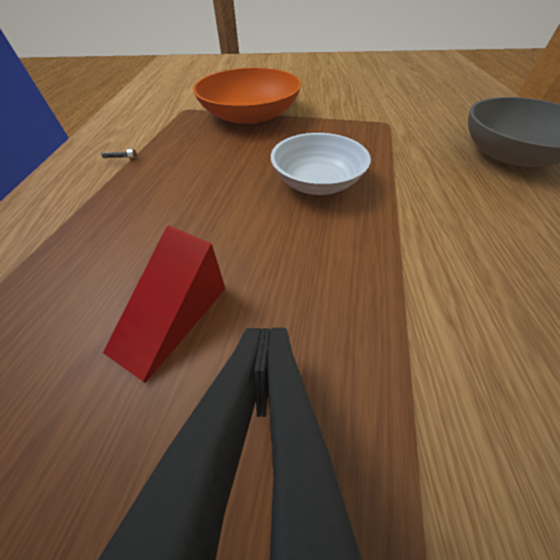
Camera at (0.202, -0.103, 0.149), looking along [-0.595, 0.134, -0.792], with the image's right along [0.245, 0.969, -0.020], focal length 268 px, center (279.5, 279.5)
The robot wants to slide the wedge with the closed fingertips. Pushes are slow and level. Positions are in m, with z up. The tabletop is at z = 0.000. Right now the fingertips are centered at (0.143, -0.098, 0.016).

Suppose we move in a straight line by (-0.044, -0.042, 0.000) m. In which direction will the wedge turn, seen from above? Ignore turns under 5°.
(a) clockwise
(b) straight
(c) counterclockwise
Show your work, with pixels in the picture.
The push goes from (266, 346) to (182, 297).
In the picture, it goes mostly left.
The center of mass is at (174, 293).
The push's line passes through the center of mass.
Pushing left, through the center of mass, slides it with almost no turn.
Answer: b

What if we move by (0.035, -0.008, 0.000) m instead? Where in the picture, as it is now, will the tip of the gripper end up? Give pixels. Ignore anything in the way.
(265, 423)
